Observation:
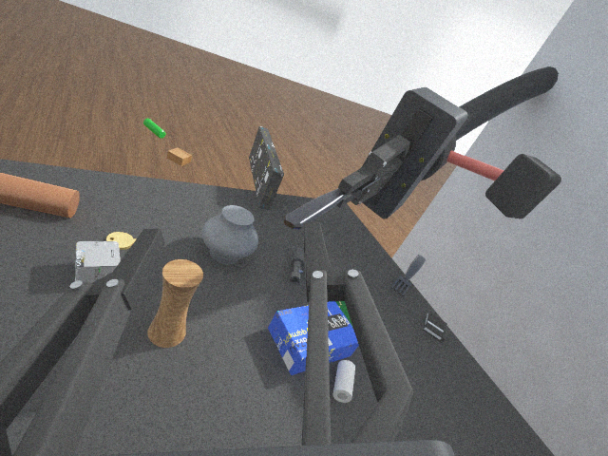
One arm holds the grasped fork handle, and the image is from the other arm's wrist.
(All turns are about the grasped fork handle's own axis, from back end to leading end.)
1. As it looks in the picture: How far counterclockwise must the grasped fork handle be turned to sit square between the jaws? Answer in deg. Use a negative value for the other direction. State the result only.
-15
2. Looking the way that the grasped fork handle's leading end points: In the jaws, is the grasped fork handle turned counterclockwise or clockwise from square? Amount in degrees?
clockwise, 15 degrees
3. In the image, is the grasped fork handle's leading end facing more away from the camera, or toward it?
toward
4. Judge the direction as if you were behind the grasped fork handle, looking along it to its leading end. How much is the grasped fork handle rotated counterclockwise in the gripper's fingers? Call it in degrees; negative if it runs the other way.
-15
